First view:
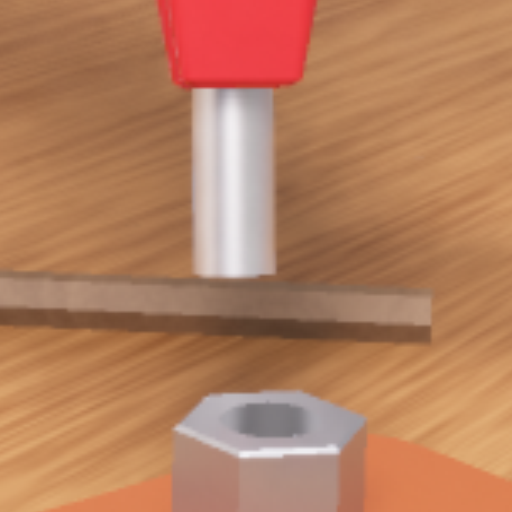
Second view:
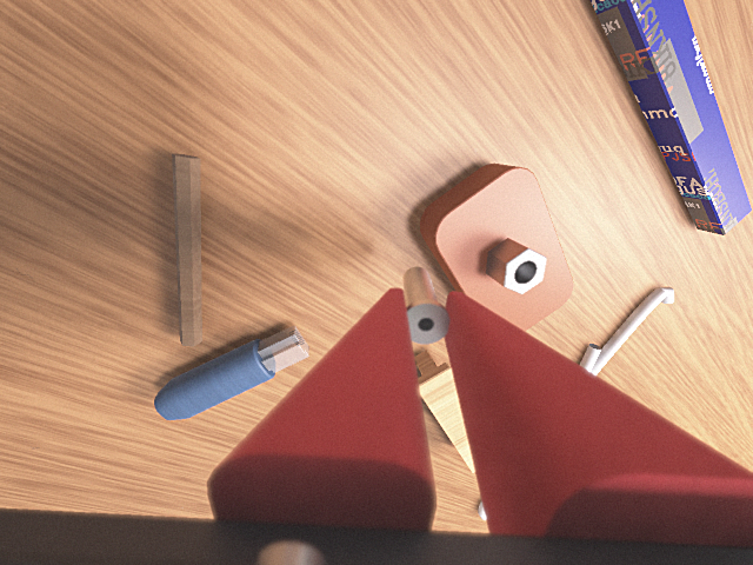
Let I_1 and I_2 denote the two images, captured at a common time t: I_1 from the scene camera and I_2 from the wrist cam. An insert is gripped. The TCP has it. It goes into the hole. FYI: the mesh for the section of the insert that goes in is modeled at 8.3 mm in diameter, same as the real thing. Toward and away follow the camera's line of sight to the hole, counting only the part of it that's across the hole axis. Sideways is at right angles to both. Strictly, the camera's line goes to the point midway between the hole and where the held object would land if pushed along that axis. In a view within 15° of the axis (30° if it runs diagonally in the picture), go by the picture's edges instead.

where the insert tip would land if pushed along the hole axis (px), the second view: x=415, y=277
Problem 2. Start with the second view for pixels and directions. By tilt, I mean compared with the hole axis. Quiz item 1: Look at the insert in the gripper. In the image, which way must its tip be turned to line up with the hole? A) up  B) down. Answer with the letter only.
B
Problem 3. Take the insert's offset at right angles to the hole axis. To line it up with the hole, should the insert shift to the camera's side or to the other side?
the other side
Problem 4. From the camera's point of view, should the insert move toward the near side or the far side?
Toward the far side.
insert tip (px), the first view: x=234, y=273
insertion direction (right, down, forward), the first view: [-0.02, 0.98, 0.20]
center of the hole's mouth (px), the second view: x=525, y=272
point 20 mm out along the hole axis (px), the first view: x=276, y=198
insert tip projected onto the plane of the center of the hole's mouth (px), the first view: x=234, y=284
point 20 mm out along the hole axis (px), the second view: x=571, y=300
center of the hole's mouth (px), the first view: x=271, y=419
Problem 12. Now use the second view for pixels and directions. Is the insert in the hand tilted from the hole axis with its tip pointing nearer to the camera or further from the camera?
further
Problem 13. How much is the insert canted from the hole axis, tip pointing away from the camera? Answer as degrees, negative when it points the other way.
11
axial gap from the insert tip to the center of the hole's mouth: 1.2 mm
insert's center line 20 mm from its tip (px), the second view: x=423, y=313
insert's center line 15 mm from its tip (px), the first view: x=232, y=125
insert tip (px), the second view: x=416, y=279
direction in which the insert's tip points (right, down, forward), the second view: [0.01, -0.41, 0.91]
